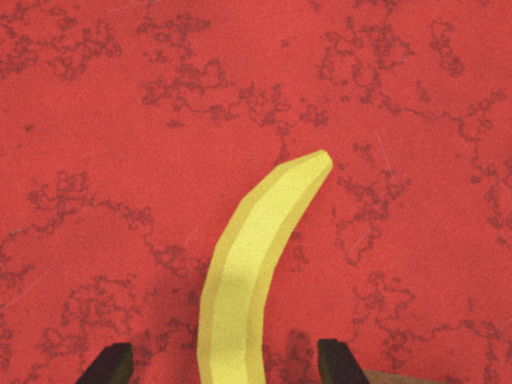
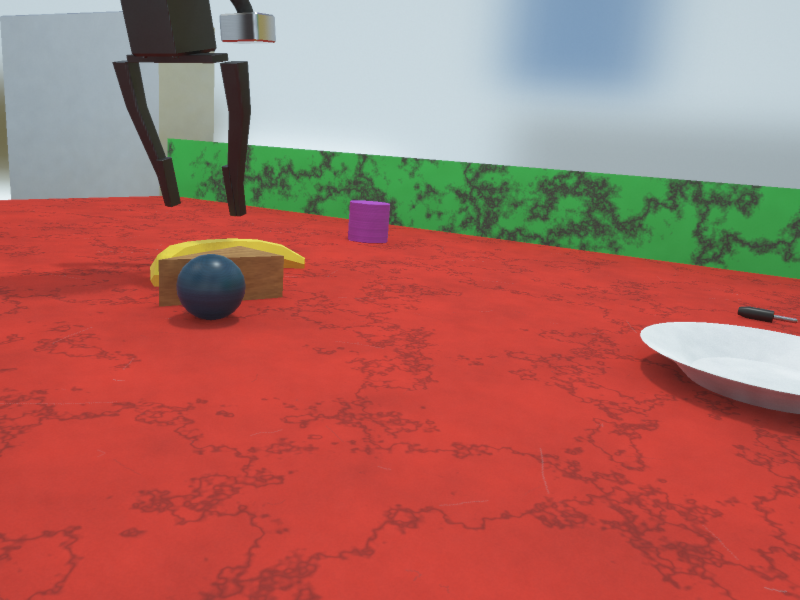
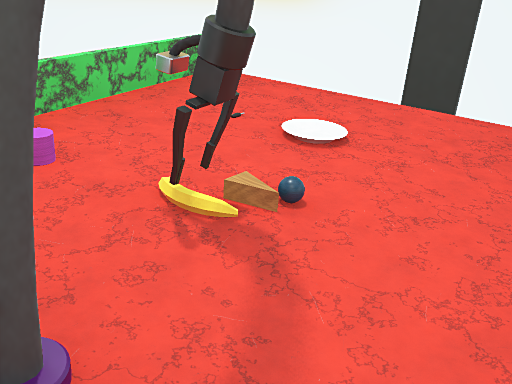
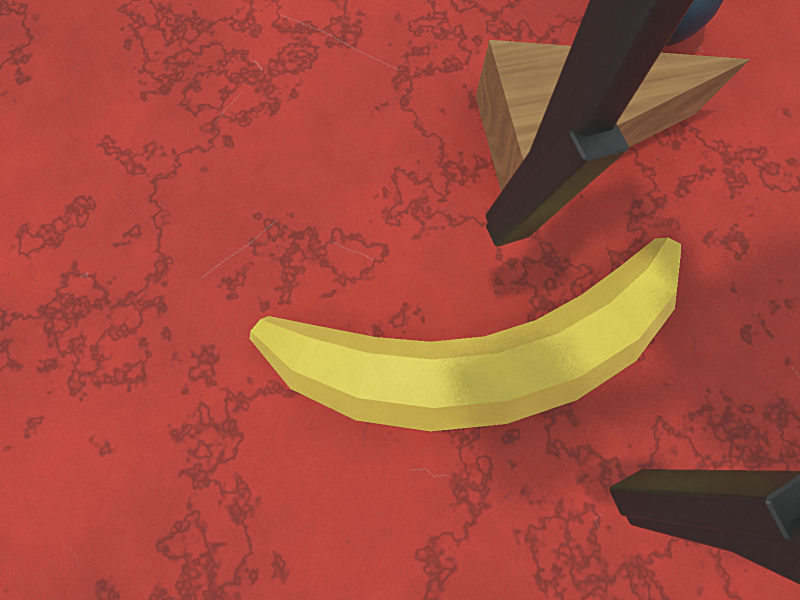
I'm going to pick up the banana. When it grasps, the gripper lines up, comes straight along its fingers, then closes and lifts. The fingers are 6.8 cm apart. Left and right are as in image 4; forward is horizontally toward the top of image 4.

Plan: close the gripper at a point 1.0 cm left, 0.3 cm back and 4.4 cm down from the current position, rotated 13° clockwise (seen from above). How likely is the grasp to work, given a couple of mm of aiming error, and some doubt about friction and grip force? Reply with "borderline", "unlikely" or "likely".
likely
